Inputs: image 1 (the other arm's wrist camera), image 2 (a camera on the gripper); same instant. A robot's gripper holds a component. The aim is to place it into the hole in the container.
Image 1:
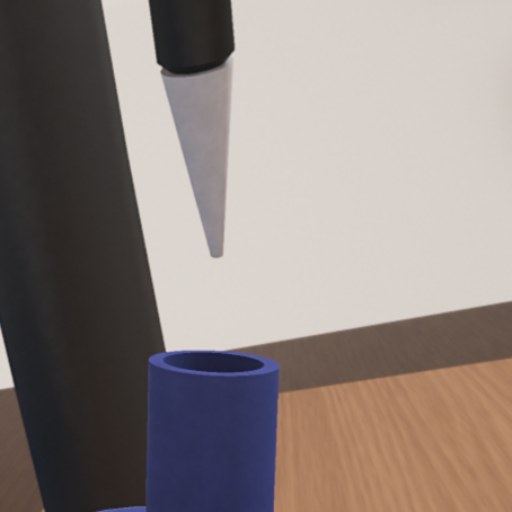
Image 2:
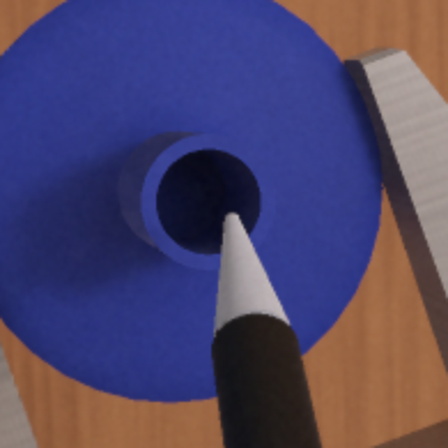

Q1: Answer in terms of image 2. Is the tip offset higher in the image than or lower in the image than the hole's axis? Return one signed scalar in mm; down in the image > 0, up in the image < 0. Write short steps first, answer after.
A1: Tip at (231, 219), hole at (208, 201)
Gap along the axis ≈ 12.1 mm
Pushed straight in, it lands at (210, 211)
Its miss has a component of 9.5 px down in the image
Scale that way ≈ 9.62 px/mm
Offset = 9.5 / 9.62 = 1.0 mm
So: 1.0
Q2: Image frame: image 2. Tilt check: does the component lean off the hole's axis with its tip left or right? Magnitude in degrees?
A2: Right, 4°
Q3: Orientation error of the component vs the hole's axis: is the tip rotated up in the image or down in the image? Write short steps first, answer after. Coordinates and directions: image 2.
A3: Tip at (231, 219)
30 mm back along its center line: (265, 408)
If it were straight, that would be at (303, 246)
The difference has a component of 167.5 px down in the image
At about 12.8 px/mm, that's 167.5 / 12.8 = 13.1 mm
Its rear end leans asin(13.1 / 30) = 26° that way, so its tip points up in the image
So: Up
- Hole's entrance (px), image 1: (212, 361)
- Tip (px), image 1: (217, 255)
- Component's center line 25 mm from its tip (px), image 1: (191, 21)
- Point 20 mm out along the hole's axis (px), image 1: (218, 181)
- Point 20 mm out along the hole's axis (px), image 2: (245, 214)
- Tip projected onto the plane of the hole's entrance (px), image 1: (213, 363)
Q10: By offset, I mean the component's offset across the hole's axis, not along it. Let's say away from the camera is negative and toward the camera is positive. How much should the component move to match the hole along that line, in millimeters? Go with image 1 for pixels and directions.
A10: -1.0 mm
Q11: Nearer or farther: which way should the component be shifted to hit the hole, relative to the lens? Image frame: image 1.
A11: Farther
